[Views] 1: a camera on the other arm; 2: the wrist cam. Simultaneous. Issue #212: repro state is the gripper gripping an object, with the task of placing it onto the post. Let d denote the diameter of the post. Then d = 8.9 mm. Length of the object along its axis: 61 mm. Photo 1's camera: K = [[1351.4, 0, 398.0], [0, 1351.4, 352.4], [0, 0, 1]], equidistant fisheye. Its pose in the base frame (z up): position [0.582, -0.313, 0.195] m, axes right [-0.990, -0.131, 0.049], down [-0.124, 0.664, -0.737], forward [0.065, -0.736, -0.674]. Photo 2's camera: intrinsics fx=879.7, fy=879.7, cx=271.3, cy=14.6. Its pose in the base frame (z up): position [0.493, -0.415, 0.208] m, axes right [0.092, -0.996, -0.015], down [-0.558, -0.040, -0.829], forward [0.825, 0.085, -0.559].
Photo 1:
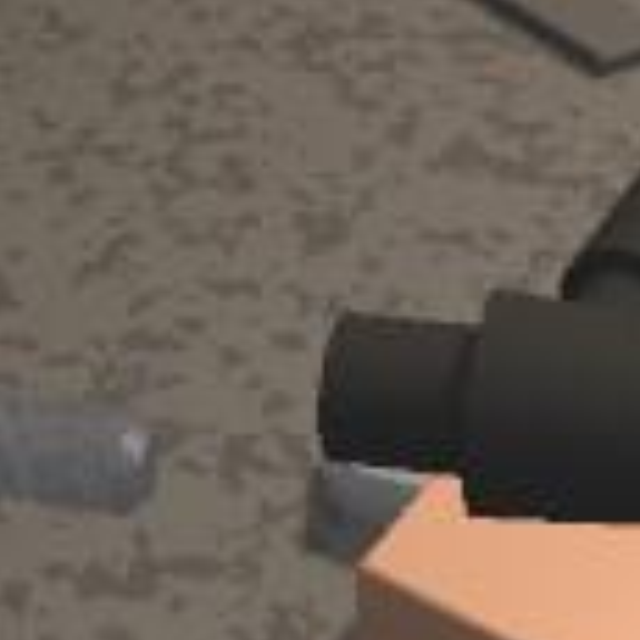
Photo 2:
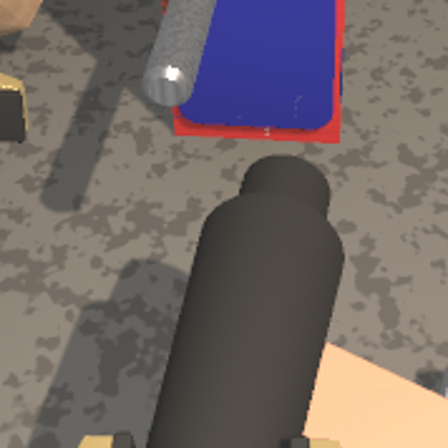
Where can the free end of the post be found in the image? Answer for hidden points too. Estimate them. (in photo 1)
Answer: (150, 466)
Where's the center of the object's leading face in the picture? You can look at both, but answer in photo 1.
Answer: (337, 386)
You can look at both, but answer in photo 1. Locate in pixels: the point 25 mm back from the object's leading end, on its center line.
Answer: (593, 415)
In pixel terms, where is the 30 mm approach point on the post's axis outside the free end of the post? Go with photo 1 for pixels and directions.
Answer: (512, 515)
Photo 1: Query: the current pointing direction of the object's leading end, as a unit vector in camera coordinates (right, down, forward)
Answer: [-0.98, -0.10, 0.19]
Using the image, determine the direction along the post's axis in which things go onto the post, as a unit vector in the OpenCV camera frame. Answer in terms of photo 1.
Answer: [-0.99, -0.12, 0.06]
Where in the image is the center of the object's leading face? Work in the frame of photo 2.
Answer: (286, 189)
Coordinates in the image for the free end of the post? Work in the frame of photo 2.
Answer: (165, 91)
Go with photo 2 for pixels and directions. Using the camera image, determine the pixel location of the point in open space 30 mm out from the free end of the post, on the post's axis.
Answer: (125, 223)
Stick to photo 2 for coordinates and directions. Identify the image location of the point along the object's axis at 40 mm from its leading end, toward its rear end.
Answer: (235, 394)
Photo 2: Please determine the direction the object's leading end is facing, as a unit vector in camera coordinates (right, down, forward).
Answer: [0.17, -0.47, 0.87]
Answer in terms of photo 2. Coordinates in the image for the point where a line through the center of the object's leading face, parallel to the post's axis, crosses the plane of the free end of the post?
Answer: (292, 139)
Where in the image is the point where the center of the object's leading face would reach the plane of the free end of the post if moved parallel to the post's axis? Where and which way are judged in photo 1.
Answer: (214, 371)
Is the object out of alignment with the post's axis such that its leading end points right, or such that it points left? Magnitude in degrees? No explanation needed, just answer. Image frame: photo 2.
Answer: Right, 6°
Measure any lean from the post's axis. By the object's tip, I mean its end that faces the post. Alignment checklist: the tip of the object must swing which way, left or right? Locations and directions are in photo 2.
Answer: left
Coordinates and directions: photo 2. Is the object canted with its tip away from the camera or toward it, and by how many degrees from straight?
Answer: Tip away from the camera, 5°
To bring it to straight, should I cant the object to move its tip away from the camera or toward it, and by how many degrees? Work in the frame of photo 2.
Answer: Tip toward the camera, 5°
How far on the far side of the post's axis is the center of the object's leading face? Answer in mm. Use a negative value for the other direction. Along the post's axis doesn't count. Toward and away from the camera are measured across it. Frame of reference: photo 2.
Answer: 5.0
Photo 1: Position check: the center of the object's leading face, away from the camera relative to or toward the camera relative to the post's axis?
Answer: Away
